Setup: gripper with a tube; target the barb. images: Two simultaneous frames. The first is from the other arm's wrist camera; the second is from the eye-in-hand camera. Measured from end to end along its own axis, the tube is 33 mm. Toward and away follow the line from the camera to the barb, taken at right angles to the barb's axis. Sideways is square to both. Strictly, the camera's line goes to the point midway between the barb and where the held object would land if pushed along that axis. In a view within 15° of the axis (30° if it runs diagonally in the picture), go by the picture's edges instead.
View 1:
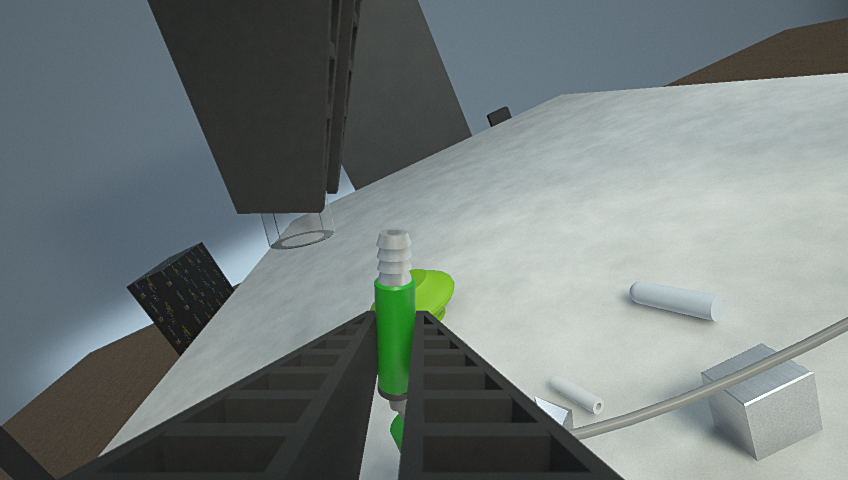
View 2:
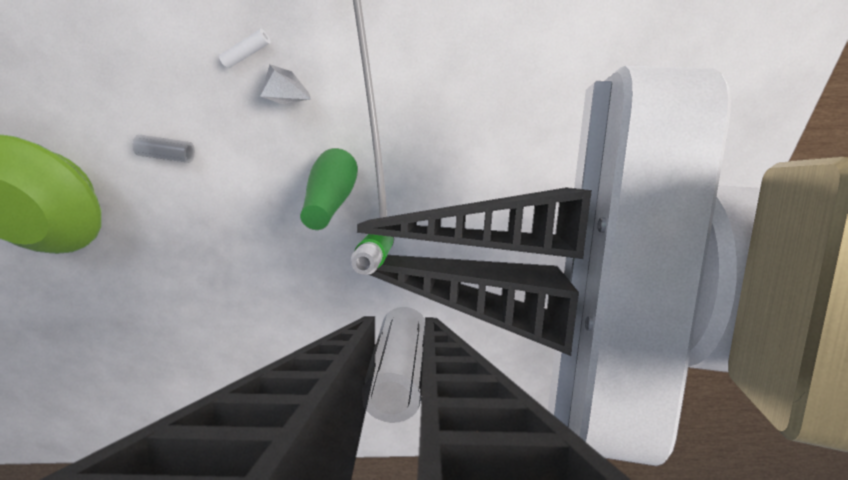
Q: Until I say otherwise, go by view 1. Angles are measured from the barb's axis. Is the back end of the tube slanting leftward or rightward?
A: It slants leftward.
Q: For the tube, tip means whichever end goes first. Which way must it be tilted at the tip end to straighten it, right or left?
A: left
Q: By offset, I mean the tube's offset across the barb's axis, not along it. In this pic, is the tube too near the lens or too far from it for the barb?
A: Too near
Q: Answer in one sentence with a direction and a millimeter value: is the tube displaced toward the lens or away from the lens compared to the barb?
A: It is displaced 10.9 mm toward the lens.
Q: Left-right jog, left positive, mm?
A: -21.6 mm
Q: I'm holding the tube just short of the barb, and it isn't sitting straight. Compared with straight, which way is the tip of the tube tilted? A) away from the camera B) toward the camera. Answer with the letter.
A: B
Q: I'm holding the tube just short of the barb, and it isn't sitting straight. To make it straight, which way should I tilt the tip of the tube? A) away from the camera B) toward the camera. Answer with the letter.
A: A
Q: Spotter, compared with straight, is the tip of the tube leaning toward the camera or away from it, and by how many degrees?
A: Toward the camera, 4°
